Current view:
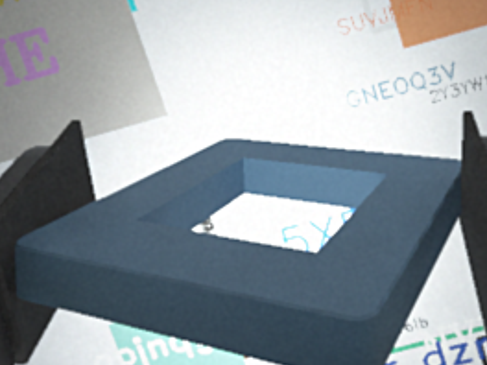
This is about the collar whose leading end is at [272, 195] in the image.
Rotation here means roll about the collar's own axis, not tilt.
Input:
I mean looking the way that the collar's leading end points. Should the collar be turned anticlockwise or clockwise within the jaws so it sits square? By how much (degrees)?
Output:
21° clockwise

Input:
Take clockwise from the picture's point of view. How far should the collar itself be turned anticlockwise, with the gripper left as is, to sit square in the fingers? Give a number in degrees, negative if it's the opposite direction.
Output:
21

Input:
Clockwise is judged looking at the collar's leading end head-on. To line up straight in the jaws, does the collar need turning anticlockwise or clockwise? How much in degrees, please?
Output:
21° anticlockwise

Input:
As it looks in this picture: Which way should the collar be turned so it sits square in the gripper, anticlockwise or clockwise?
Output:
Anticlockwise
